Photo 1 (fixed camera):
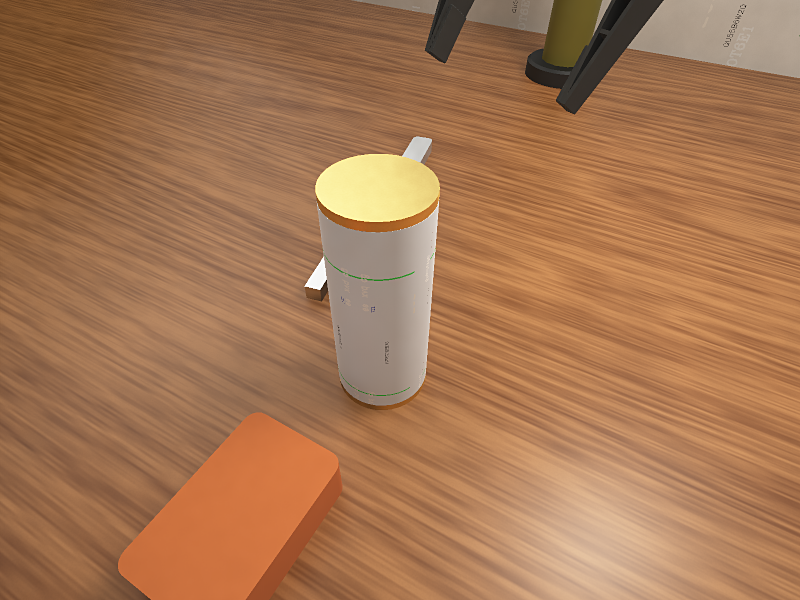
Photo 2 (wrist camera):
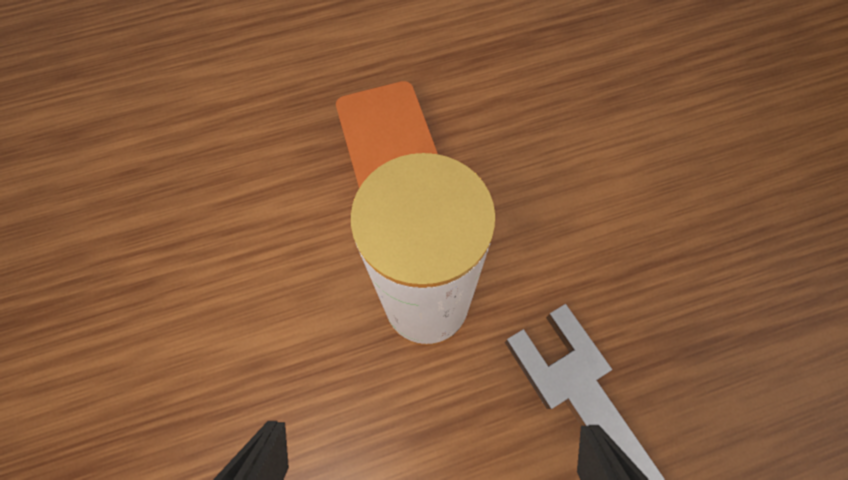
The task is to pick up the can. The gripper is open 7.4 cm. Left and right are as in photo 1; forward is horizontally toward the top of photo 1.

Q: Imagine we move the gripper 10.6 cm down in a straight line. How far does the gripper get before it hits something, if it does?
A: All the way
